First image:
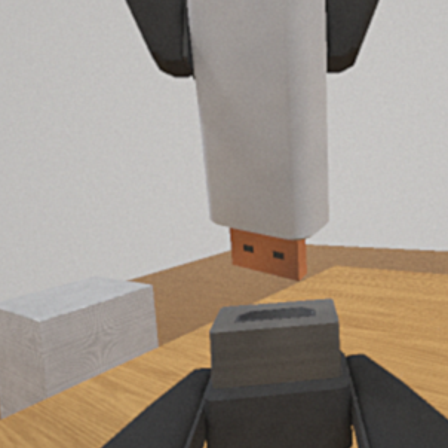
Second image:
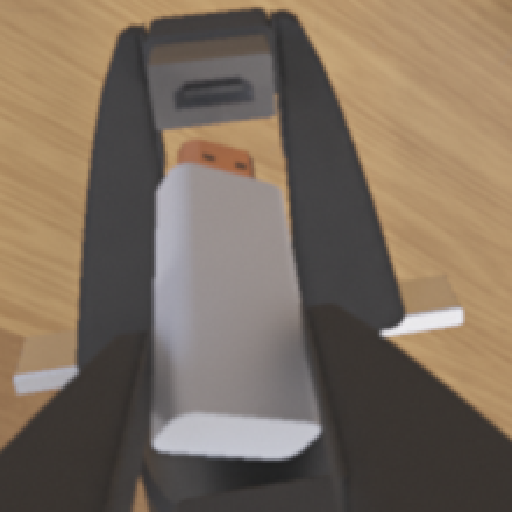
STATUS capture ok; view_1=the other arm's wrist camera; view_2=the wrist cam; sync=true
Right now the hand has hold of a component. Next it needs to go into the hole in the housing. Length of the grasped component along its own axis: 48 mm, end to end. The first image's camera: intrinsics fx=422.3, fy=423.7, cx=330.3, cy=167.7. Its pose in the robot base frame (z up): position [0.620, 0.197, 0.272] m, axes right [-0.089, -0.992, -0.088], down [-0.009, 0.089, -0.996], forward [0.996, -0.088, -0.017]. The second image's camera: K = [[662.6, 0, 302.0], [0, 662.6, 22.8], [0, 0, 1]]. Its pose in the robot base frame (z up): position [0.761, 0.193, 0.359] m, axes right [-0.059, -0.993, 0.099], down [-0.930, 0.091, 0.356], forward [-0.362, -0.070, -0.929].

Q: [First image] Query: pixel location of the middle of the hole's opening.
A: (276, 313)
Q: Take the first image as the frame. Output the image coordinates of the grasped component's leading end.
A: (271, 268)
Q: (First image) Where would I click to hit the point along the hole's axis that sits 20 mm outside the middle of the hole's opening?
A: (271, 212)
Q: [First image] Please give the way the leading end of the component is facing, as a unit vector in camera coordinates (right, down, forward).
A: [0.02, 0.96, 0.28]
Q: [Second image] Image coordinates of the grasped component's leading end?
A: (218, 151)
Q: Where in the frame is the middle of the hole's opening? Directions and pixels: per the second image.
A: (213, 92)
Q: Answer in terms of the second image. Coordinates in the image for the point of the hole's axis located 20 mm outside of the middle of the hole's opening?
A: (215, 146)
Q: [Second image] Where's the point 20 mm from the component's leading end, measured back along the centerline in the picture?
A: (224, 245)
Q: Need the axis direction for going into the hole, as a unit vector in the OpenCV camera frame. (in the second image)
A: [-0.14, -0.35, 0.93]
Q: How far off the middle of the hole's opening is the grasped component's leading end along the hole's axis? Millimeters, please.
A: 10.7 mm
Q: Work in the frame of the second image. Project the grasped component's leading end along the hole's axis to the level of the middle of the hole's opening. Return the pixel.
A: (217, 123)
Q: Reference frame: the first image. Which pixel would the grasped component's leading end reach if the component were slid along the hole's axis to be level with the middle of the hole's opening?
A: (274, 327)
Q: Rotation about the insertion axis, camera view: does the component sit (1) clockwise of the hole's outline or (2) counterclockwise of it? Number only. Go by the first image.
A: 1
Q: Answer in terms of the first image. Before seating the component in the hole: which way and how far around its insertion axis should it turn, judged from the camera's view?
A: counterclockwise 31°
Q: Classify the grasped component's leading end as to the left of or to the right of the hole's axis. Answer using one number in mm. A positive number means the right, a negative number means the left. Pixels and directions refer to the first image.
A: -0.4
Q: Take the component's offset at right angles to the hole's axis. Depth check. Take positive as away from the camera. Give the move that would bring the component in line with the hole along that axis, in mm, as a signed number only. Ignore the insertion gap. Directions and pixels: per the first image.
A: +6.8
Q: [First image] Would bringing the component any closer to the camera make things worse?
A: Yes
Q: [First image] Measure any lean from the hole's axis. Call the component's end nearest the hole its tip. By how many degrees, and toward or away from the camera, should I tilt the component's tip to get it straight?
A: 16 degrees, toward the camera.
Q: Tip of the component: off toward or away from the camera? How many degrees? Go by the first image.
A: Away, 16°
